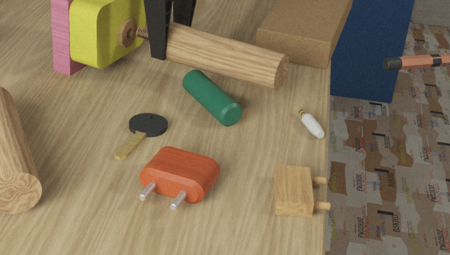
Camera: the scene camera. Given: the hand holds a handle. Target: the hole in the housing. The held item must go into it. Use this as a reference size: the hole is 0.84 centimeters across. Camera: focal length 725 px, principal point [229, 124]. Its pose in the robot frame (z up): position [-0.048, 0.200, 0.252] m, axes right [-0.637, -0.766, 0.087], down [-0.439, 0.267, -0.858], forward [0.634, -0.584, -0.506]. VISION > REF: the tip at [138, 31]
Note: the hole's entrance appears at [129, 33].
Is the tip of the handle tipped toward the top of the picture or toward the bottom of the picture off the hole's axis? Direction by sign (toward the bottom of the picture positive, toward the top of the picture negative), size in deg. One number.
0
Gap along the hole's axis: 5.5 mm
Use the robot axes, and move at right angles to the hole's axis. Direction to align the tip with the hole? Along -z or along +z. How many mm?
1.5 mm -z
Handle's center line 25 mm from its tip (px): [167, 40]
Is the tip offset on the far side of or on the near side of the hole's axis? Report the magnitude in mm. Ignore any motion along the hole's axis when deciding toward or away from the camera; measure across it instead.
2.9 mm to the far side
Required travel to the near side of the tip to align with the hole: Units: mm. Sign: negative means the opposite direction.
2.9
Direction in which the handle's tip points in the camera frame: [-0.90, -0.29, 0.34]
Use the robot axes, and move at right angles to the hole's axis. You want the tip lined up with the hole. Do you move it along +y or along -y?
+y
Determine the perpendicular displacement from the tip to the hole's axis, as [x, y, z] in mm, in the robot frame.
[-1.7, 3.7, -1.5]
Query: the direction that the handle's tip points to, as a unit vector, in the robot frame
[0.91, 0.41, 0.00]
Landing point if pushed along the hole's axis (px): [132, 30]
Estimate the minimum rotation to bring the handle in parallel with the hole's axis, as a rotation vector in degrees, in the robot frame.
[0, 0, 0]
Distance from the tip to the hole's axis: 4.4 mm
